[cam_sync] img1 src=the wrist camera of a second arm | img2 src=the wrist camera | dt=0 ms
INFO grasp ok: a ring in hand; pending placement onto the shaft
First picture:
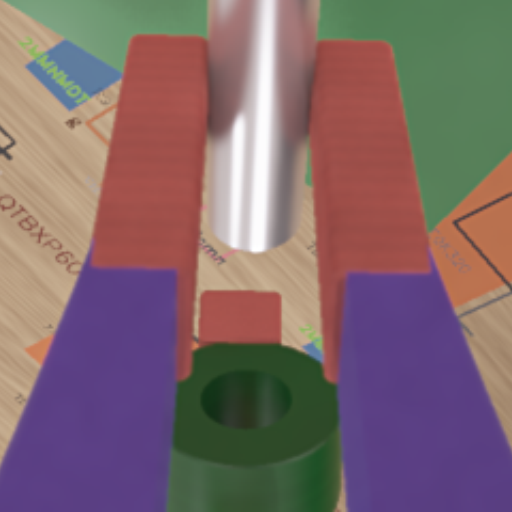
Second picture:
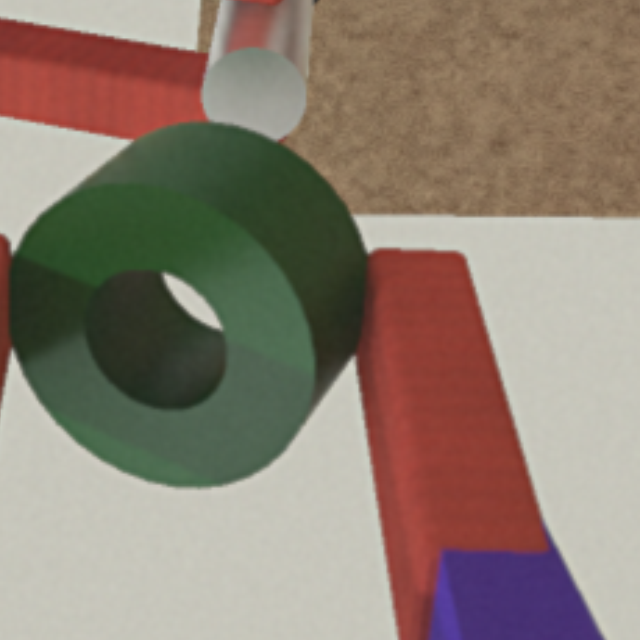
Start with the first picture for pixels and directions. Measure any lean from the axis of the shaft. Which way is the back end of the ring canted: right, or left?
It's canted right.

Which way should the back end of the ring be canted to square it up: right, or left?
It should be canted left.

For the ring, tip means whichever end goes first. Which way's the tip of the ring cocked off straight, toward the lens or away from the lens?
Away

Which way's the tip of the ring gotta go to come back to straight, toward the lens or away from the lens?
Toward
